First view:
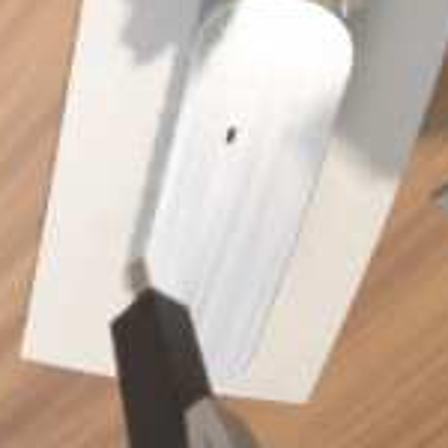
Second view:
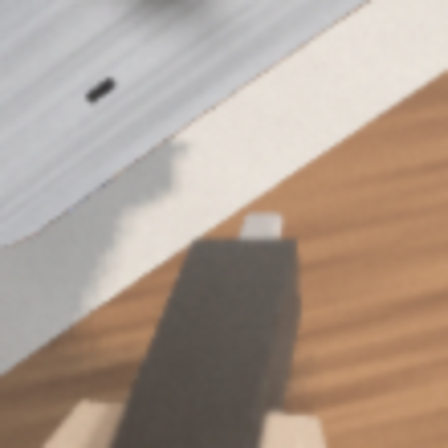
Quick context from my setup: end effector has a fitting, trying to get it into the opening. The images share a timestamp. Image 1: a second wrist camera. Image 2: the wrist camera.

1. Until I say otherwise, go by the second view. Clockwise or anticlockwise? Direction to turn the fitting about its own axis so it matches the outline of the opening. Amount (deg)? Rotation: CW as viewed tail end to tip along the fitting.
Unclear from this view: probably between 19° anticlockwise and 51° anticlockwise. A closer look or another angle would help.
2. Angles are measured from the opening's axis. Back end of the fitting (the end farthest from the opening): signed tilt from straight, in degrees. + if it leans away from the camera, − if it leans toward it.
-8°
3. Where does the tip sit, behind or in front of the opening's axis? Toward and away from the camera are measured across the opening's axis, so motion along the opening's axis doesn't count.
behind
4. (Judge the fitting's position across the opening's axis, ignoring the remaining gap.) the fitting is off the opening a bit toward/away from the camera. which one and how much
away, 5.7 mm
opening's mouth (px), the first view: (230, 135)
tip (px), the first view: (136, 262)
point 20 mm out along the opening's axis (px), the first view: (226, 204)
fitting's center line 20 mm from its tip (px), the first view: (154, 340)
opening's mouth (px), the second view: (100, 90)
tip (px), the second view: (264, 218)
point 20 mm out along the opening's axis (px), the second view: (103, 166)
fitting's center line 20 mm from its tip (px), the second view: (238, 306)
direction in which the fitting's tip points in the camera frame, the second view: [0.03, -0.42, 0.91]
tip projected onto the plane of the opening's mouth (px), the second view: (236, 113)
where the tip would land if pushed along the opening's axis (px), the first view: (153, 169)
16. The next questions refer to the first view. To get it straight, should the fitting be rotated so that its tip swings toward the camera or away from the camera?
Toward the camera
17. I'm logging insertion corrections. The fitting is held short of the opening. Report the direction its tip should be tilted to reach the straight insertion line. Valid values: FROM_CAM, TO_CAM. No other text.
TO_CAM
